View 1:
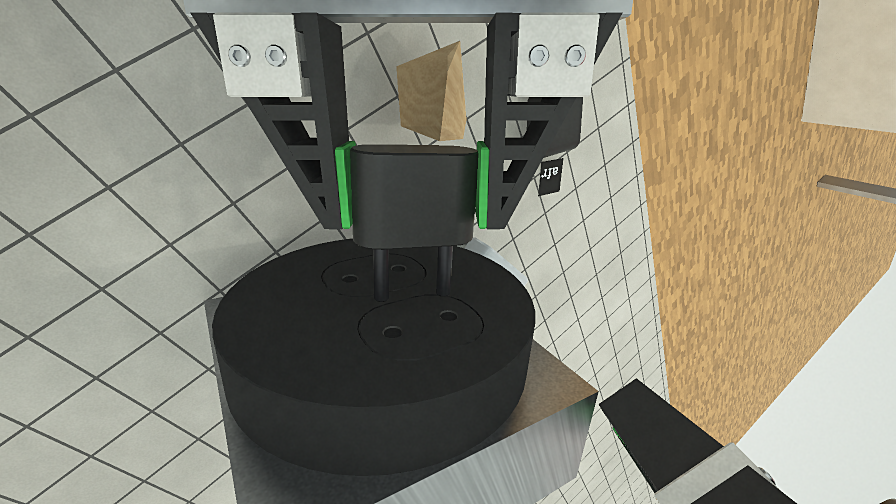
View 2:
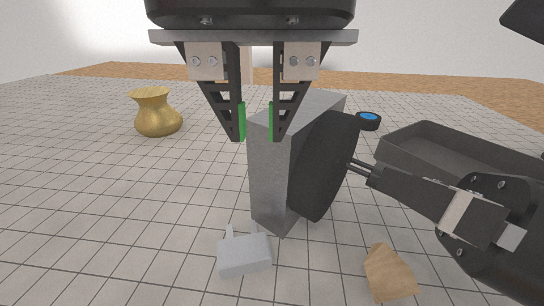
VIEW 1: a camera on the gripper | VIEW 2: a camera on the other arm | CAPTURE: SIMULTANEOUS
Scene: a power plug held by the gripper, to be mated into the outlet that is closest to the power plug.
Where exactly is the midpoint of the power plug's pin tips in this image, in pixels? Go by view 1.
(412, 296)
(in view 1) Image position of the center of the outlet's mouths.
(421, 323)
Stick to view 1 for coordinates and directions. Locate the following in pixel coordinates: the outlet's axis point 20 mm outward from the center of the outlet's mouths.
(423, 263)
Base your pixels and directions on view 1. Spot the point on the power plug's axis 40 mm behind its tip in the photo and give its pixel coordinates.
(416, 164)
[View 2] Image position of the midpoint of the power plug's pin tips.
(348, 162)
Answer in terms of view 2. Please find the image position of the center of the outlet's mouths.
(342, 154)
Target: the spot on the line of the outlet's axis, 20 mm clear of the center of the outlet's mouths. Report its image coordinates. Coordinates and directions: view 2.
(367, 163)
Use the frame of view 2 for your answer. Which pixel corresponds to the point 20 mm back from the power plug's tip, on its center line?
(373, 172)
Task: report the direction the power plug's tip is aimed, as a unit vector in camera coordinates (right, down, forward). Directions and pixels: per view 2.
[-0.79, -0.39, 0.48]
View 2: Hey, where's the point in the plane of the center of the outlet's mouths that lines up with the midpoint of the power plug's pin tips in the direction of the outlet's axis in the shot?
(341, 159)
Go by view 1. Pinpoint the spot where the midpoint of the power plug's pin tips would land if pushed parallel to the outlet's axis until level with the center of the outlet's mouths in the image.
(412, 314)
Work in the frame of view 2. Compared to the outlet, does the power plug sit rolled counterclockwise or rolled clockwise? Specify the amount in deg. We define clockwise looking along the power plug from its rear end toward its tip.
clockwise, 16°
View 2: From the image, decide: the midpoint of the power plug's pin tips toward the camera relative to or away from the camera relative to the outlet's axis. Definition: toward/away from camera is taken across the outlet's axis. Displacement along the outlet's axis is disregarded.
away
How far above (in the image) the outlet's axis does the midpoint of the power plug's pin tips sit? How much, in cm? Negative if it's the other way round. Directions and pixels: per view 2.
-0.5
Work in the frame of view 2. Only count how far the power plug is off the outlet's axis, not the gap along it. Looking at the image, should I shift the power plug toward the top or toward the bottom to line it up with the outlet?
Shift it toward the top of the image.
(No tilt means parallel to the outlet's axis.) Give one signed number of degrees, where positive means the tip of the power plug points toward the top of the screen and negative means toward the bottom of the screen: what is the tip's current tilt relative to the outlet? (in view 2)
3
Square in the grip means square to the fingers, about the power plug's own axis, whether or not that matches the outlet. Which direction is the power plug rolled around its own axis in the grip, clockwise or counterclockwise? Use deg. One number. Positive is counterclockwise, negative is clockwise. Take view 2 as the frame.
+16
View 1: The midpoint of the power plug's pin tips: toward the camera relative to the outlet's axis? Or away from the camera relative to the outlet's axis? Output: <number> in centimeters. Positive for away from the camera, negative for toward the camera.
+0.5
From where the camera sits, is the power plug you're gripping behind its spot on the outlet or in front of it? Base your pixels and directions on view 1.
Behind
